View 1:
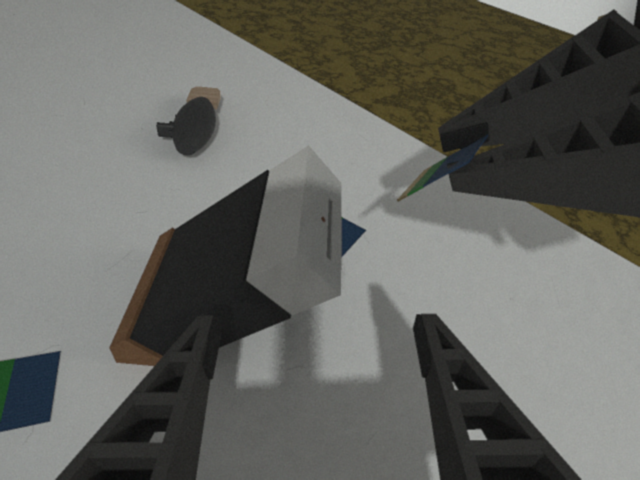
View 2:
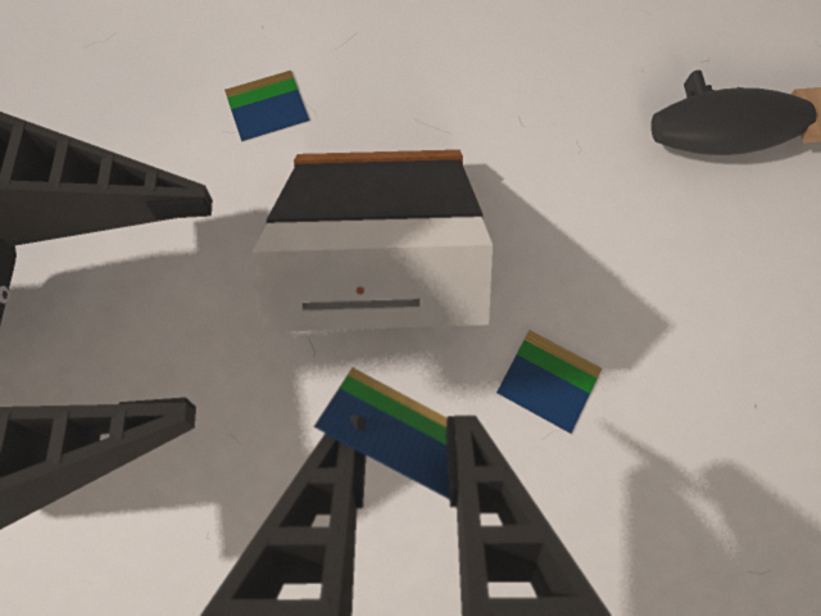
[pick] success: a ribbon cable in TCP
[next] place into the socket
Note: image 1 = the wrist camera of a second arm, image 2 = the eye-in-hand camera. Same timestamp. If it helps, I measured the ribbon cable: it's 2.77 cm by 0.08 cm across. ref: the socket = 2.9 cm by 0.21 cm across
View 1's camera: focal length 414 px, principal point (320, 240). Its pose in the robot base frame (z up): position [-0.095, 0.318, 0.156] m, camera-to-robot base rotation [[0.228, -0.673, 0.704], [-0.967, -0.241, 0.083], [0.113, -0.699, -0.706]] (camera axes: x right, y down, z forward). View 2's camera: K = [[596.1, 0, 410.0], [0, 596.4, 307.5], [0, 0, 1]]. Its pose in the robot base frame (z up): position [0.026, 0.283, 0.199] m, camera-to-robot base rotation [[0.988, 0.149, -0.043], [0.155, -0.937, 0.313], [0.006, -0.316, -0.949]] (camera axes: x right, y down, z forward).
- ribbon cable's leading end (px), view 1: (411, 184)
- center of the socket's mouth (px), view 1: (330, 227)
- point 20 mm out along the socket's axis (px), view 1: (380, 201)
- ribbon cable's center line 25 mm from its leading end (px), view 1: (478, 147)
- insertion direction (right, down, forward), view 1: [-0.80, 0.40, 0.45]
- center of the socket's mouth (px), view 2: (361, 305)
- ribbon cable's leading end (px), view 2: (409, 399)
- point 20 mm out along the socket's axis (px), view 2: (357, 348)
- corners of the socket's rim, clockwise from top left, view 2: (302, 303), (420, 299), (420, 307), (302, 310)
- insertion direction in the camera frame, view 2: [-0.03, -0.47, 0.88]
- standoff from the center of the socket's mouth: 28 mm
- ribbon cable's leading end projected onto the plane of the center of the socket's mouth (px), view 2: (406, 331)
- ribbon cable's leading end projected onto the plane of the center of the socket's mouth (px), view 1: (343, 220)
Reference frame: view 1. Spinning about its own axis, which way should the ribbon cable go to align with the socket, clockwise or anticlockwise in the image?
It should go anticlockwise.
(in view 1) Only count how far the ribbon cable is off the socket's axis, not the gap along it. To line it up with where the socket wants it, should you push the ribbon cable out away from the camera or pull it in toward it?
Pull in
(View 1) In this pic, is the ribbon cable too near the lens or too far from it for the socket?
Too far
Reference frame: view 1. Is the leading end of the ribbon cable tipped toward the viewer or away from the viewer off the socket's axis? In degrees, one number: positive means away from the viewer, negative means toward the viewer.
+15
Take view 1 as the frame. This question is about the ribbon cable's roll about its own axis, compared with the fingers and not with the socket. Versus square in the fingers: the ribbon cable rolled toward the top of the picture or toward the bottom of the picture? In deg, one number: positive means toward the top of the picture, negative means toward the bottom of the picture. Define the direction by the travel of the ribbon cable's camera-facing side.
+27
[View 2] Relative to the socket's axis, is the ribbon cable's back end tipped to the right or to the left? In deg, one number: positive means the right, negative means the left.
-12
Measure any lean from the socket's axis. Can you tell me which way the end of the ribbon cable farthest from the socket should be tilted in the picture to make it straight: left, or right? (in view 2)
Right
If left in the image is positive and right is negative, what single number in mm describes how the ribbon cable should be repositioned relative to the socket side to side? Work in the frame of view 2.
+11 mm
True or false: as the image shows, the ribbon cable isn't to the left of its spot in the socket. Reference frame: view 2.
True
